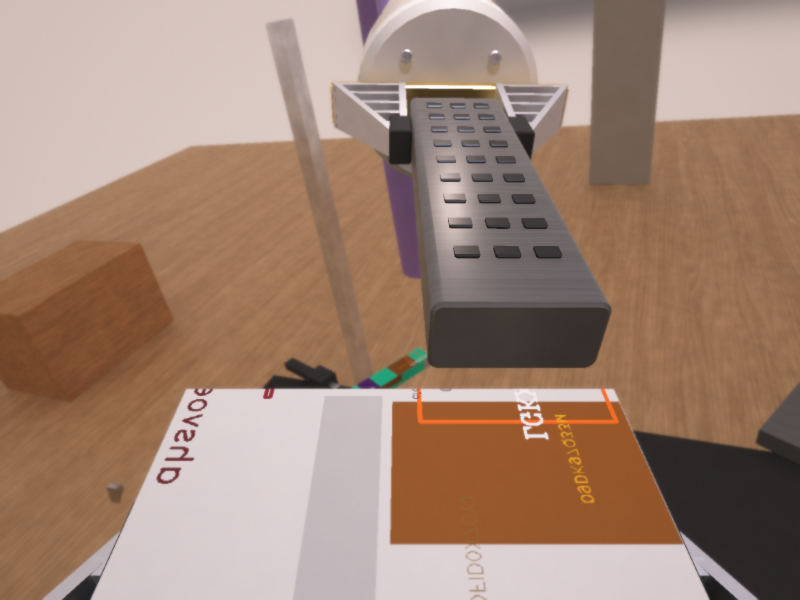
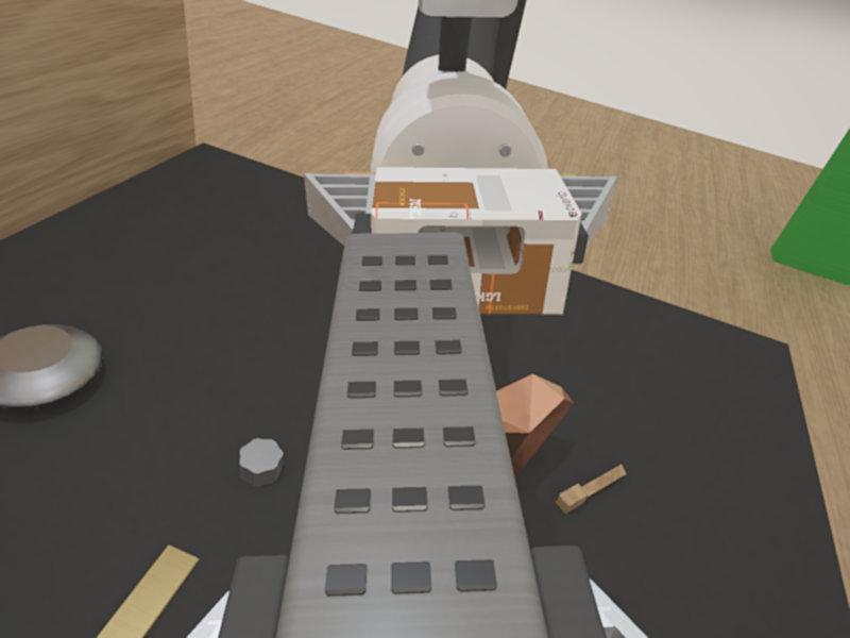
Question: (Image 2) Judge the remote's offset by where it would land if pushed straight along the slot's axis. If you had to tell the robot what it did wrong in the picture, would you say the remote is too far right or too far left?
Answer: I'd say it's too far left.
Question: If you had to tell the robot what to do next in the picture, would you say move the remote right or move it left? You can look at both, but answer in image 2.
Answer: I'd say move it right.
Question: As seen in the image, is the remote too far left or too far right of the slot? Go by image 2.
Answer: Too far left
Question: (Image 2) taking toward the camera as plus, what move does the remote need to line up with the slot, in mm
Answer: -8.6 mm
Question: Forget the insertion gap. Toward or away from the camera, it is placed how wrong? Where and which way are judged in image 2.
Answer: Too much toward the camera
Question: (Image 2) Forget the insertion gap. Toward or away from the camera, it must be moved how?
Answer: Away from the camera
